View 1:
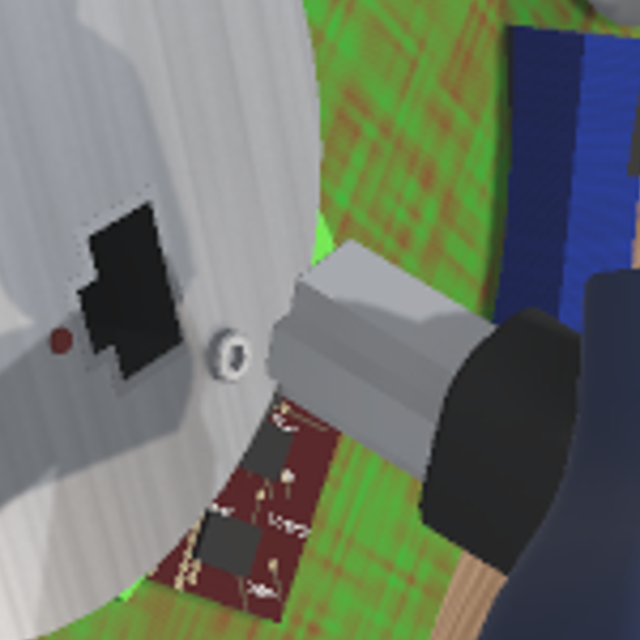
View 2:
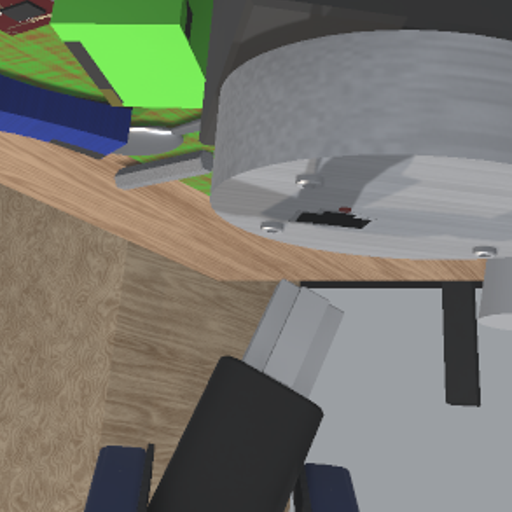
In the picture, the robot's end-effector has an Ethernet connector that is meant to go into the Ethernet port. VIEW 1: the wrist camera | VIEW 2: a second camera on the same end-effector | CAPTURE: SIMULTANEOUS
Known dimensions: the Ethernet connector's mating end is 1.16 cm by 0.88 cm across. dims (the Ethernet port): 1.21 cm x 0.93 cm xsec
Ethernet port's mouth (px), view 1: (136, 291)
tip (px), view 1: (311, 315)
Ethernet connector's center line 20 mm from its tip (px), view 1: (528, 448)
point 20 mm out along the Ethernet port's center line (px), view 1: (347, 336)
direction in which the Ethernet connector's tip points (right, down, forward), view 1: [-0.84, -0.52, 0.16]
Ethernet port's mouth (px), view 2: (332, 220)
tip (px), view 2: (310, 297)
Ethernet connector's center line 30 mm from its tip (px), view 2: (229, 477)
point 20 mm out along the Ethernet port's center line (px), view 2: (329, 345)
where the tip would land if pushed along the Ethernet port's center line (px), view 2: (313, 225)
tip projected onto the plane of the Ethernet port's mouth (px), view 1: (188, 289)

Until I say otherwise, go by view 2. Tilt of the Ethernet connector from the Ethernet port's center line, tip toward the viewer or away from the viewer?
away

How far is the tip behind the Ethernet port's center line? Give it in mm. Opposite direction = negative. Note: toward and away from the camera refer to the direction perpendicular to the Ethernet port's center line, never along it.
+4.7

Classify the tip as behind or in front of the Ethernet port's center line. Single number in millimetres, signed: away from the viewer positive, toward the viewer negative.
+4.7

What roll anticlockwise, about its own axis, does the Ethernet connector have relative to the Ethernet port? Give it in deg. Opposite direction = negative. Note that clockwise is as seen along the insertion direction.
+2

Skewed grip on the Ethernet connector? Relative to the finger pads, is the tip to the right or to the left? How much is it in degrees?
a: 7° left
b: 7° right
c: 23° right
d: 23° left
c

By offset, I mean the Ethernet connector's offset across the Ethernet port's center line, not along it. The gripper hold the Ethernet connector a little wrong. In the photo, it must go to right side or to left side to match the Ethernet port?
Right side

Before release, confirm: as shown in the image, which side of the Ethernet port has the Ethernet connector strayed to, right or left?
Left

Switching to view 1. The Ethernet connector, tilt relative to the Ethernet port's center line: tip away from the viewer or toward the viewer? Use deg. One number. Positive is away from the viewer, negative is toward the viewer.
-14

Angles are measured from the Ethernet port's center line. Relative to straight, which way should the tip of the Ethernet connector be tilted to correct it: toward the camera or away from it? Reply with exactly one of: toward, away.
away
